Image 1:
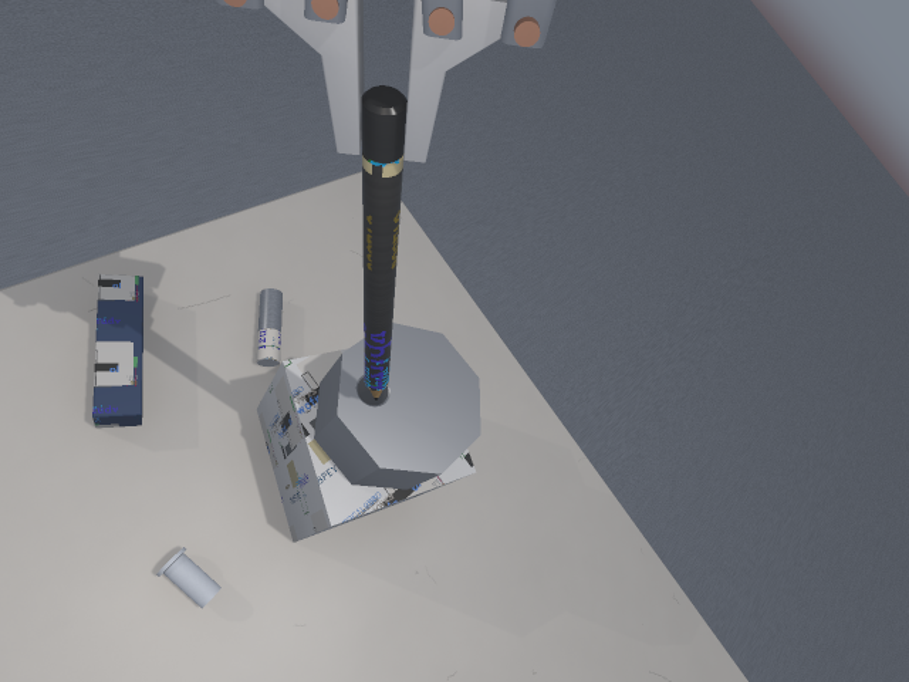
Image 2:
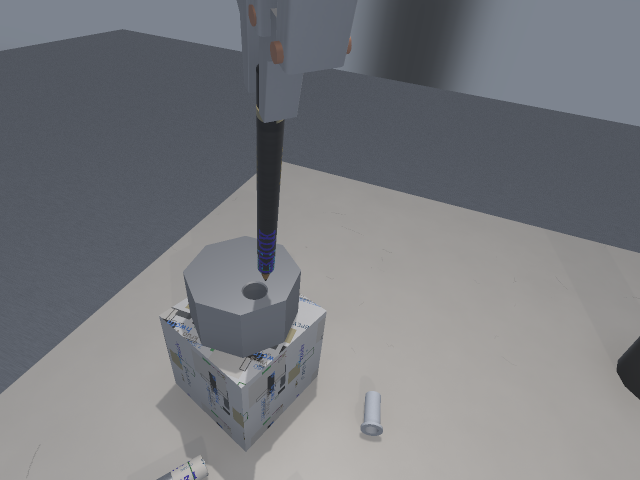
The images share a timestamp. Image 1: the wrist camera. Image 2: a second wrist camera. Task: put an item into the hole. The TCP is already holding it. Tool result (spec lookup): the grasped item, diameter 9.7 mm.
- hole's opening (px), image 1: [373, 389]
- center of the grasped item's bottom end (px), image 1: [376, 399]
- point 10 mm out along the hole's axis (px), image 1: [381, 382]
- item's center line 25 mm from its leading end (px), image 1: [376, 371]
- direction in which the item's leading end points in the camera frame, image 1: [-0.13, 0.53, 0.84]
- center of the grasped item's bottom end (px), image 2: [265, 280]
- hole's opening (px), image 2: [254, 290]
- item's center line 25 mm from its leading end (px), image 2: [266, 260]
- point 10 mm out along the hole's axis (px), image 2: [254, 278]
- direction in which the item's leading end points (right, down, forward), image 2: [-0.13, 0.53, 0.84]
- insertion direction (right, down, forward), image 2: [-0.08, 0.79, 0.61]
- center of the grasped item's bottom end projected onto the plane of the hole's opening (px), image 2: [265, 287]
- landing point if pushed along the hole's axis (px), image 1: [371, 403]

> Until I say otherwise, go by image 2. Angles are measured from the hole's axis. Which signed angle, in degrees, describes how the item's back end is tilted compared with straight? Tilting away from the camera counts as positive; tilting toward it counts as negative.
-20°

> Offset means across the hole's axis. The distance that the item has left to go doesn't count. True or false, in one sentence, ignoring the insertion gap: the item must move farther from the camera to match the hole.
False, it must not move farther from the camera.

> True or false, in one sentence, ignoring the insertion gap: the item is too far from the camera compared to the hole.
True, it is too far from the camera.

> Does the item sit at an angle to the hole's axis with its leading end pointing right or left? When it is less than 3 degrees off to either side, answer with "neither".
neither
